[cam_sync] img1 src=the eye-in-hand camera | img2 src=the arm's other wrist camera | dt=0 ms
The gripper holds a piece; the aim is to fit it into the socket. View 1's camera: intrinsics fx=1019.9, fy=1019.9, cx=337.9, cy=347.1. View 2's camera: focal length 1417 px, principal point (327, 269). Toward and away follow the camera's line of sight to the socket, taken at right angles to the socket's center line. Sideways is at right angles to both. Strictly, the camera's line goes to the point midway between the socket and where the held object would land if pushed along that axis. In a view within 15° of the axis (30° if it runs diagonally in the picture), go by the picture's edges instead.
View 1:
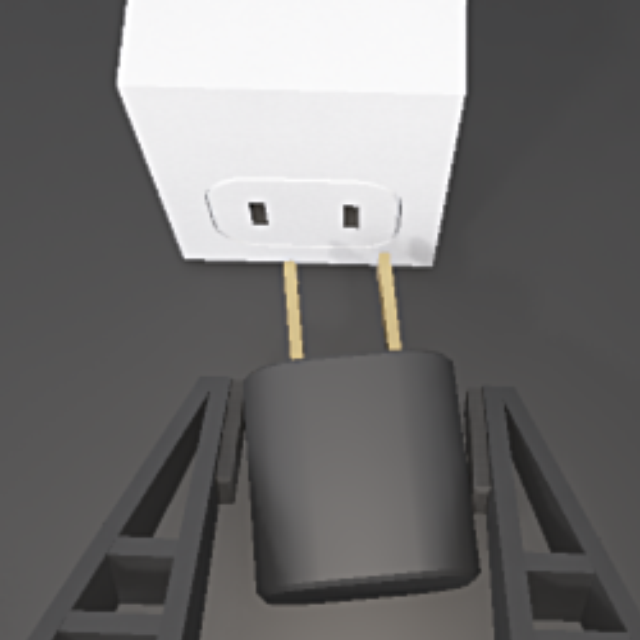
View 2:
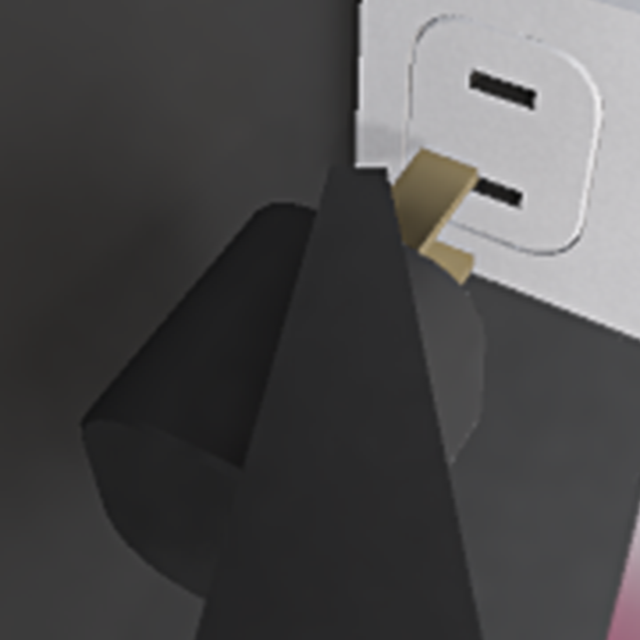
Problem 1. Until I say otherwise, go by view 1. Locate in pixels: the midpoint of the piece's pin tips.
(336, 264)
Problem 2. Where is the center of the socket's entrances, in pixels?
(304, 215)
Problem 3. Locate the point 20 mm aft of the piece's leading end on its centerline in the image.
(350, 405)
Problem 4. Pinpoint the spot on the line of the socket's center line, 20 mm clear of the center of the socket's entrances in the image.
(297, 354)
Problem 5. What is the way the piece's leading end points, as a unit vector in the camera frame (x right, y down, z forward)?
[-0.09, -0.95, 0.31]
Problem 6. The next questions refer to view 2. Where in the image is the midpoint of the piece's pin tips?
(450, 205)
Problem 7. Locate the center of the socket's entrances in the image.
(496, 140)
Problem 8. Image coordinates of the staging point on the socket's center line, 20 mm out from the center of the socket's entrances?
(401, 253)
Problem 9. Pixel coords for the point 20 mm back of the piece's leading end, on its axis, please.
(350, 343)
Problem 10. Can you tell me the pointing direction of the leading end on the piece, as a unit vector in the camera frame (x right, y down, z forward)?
[0.52, -0.67, 0.54]
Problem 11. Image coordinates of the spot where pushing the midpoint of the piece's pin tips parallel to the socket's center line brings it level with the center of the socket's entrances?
(479, 171)
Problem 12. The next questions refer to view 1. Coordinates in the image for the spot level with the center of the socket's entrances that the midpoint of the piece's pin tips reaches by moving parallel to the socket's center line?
(338, 221)
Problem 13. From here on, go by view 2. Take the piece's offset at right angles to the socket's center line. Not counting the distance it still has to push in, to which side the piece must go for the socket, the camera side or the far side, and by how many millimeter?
To the camera side, 4.8 mm.
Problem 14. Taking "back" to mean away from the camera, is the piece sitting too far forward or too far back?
too far back
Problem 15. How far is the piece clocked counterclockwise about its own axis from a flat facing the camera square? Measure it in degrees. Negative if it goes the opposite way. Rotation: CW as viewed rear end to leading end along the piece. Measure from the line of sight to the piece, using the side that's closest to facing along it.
23
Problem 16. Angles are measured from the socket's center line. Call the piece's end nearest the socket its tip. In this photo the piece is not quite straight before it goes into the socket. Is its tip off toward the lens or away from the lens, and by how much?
Toward the lens, 7°
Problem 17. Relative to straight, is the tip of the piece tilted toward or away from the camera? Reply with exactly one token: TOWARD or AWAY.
TOWARD
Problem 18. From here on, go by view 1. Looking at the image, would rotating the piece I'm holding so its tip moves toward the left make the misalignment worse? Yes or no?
Yes
